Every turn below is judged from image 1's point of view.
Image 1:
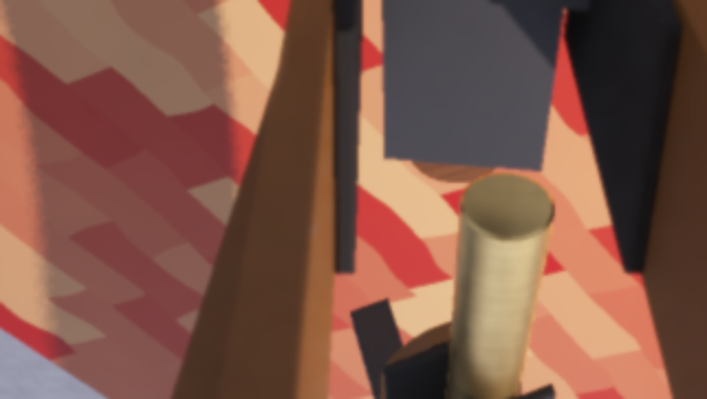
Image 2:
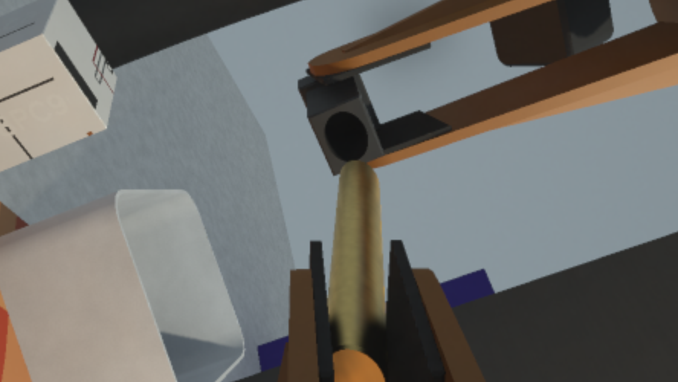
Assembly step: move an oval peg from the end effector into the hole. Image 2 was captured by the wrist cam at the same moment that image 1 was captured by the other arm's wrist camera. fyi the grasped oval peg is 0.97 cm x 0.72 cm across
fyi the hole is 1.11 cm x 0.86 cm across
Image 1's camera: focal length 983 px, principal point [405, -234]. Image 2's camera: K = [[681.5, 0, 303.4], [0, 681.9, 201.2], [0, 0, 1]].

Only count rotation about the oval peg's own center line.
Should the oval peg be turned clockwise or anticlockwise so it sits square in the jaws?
anticlockwise

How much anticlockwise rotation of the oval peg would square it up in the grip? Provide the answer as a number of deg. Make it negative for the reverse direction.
21
